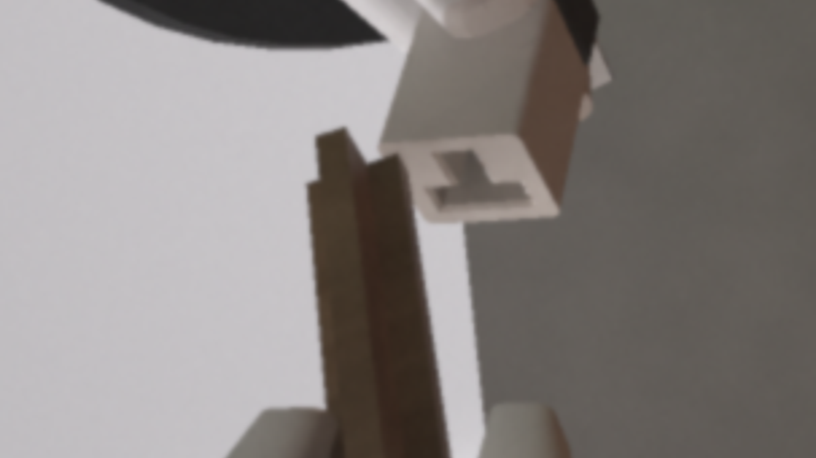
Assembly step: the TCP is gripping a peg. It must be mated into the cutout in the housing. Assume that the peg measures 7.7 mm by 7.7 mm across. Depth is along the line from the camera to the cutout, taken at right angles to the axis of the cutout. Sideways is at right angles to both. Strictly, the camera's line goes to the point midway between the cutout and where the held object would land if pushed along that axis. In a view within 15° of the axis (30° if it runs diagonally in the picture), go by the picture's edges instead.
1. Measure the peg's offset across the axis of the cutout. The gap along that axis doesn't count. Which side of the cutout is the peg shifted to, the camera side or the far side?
The camera side, 3.7 mm.
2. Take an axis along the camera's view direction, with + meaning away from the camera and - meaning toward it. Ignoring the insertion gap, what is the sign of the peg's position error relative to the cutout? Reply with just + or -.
-
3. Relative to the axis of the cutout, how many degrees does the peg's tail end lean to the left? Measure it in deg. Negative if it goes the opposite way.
-18
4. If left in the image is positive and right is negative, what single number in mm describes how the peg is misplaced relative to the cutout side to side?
+10.3 mm
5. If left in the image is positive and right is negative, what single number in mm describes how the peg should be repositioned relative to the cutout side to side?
-10.3 mm
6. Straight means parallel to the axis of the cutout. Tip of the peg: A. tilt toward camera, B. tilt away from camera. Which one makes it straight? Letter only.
A
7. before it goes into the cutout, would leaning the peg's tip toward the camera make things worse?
no
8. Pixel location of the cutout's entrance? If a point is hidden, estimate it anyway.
(470, 181)
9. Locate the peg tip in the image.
(346, 159)
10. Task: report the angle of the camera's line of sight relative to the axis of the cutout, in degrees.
57
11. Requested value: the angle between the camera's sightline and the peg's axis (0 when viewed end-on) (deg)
48
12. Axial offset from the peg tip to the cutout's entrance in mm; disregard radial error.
2.9 mm
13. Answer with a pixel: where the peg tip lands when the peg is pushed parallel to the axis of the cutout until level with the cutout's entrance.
(356, 131)
